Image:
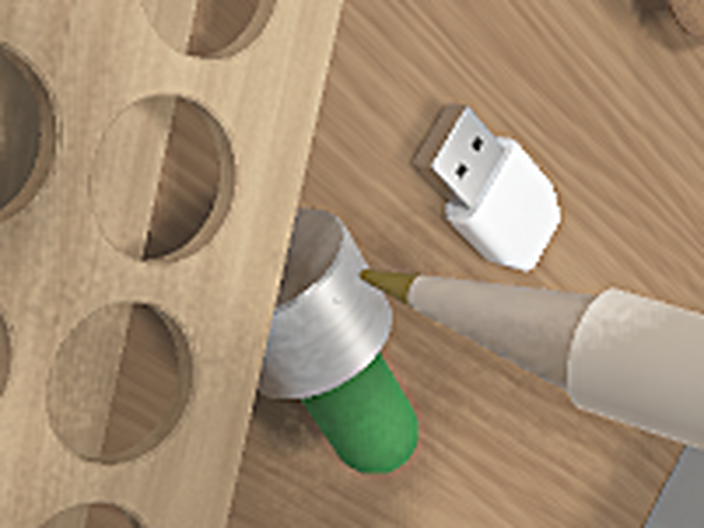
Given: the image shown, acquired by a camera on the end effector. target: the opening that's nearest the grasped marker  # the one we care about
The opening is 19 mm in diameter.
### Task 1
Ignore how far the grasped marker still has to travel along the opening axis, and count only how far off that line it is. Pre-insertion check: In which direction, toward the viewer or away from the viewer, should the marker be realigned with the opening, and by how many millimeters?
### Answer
Toward the viewer, 2.3 mm
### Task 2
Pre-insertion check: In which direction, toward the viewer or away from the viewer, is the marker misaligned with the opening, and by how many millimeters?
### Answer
Away from the viewer, 2.3 mm
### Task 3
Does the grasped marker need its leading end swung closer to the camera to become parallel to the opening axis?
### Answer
No
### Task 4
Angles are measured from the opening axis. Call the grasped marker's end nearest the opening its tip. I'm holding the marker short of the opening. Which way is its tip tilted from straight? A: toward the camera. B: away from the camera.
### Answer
A
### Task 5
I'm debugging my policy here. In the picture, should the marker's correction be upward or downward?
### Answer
Upward
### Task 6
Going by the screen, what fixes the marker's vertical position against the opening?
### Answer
Bring it higher
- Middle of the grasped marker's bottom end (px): [363, 274]
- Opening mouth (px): [169, 181]
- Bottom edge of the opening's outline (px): [147, 263]
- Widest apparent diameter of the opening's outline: 170 px
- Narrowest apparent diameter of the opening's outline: 143 px
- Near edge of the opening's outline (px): [96, 160]
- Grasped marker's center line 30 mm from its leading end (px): [616, 354]
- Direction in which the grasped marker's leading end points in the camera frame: [-0.88, -0.29, 0.38]
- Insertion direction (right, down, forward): [-0.80, -0.25, 0.55]
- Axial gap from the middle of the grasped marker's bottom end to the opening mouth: 30.8 mm
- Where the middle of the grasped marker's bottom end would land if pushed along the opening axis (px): [176, 220]
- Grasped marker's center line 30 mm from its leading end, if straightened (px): [587, 339]
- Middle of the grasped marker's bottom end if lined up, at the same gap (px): [357, 232]
